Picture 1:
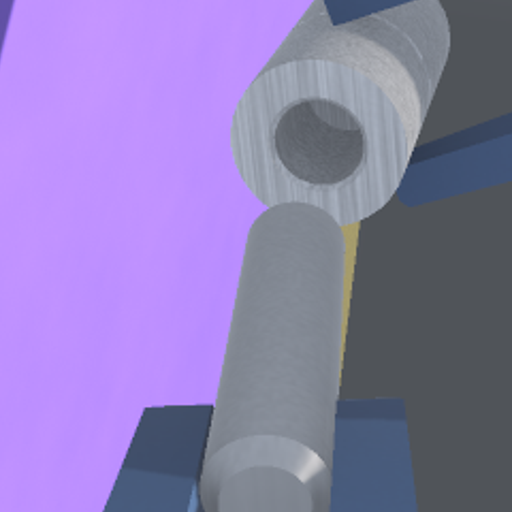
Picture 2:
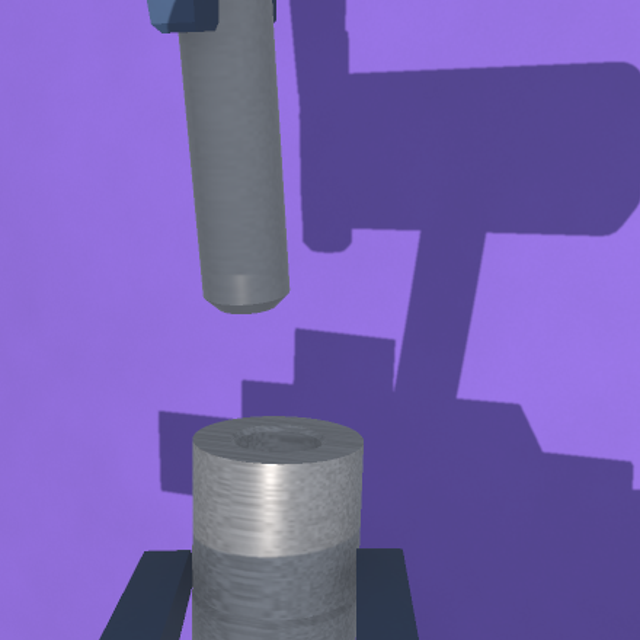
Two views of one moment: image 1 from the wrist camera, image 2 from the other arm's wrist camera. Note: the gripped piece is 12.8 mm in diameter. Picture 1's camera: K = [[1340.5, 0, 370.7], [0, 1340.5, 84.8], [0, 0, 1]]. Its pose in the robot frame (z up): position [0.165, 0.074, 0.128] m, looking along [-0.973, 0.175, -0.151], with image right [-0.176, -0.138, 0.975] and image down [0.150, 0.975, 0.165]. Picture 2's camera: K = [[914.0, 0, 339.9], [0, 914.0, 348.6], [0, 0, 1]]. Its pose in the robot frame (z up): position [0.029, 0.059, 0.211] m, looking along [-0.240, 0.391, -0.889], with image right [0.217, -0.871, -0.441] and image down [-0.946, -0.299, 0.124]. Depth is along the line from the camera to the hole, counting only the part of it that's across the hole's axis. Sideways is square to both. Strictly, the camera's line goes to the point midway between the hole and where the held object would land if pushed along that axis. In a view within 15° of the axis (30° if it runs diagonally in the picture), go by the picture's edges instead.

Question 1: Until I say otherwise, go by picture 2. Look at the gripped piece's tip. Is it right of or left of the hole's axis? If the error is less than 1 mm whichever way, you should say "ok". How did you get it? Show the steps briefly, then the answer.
Tip at (247, 305), hole at (278, 438)
Gap along the axis ≈ 20.1 mm
Pushed straight in, it lands at (245, 436)
Its miss has a component of 33.1 px left
Scale that way ≈ 6.59 px/mm
Offset = 33.1 / 6.59 = 5.0 mm
Answer: Left

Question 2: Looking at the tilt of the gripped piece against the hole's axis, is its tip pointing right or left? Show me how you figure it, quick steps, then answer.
Tip at (247, 305)
30 mm back along its center line: (231, 96)
If it were straight, that would be at (250, 96)
The difference has a component of 18.6 px left
At about 7.19 px/mm, that's 18.6 / 7.19 = 2.6 mm
Its rear end leans asin(2.6 / 30) = 5° that way, so its tip points right
Answer: Right

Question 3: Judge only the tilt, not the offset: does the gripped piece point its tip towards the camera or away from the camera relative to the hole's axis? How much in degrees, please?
Away, 8°

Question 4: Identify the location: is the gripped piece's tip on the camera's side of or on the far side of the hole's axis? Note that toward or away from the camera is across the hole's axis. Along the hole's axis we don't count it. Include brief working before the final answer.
Picture 2: tip at (247, 305), hole at (278, 438)
Picture 1: tip at (296, 239), hole at (317, 145)
Let g be the gap along the axis, d the offset away from picture 2's camera, and s the offset to the right in picture 2
s ≈ -5.0 mm
In picture 2 it looks 19.5 mm out along the axis: 0.96 g + 0.28 d + 0.01 s = 19.5
In picture 1 it looks 3.5 mm across the axis (right is positive): -0.61 d - 0.79 s = 3.5
Solving: g = 20.1 mm, d = 0.7 mm
Answer: Far side

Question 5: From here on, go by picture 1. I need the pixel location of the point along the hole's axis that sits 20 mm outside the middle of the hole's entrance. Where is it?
(285, 204)

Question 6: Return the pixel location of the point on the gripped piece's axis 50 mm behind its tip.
(267, 483)

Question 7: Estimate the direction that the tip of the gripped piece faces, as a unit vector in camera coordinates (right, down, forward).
[0.00, -0.36, 0.93]

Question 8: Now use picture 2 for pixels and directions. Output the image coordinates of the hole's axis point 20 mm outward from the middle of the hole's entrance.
(281, 307)

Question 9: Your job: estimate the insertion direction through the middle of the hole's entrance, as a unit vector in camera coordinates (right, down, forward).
[-0.03, 0.98, 0.18]

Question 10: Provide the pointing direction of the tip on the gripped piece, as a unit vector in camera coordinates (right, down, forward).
[0.04, 0.94, 0.33]

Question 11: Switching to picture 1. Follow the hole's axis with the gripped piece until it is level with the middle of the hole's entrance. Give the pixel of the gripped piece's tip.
(327, 177)

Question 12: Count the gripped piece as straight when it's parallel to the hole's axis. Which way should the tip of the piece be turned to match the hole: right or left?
Right

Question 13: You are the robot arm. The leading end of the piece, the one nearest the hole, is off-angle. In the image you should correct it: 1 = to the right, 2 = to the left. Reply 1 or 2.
1
